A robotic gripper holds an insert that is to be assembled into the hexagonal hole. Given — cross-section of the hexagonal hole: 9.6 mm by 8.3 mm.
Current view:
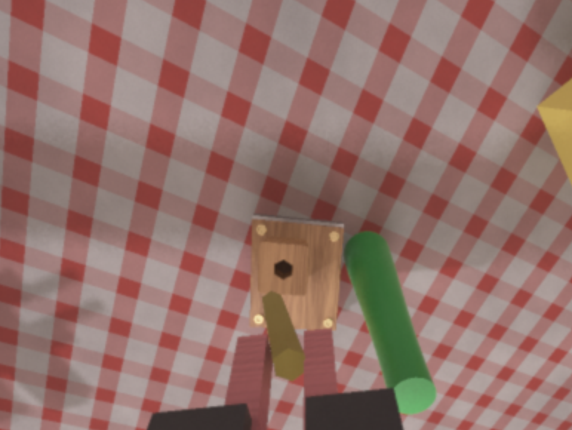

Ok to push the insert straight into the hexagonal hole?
No. Swing the insert's tail end 7 degrees left and 2 degrees up in the image, pivoting on its tip. Roll it 9 degrees clockwise, as seen from its tail end. Move the insert 2.6 mm right and 6.9 mm up in the image. Then guide it straight in.

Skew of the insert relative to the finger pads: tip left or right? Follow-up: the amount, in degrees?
Left, 10 degrees

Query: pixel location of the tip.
x=272, y=301

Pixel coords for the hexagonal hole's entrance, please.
x=283, y=269

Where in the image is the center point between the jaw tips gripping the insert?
x=288, y=341

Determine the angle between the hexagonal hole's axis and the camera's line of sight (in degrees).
7 degrees

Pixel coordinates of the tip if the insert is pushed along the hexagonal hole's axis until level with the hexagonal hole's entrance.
x=278, y=284
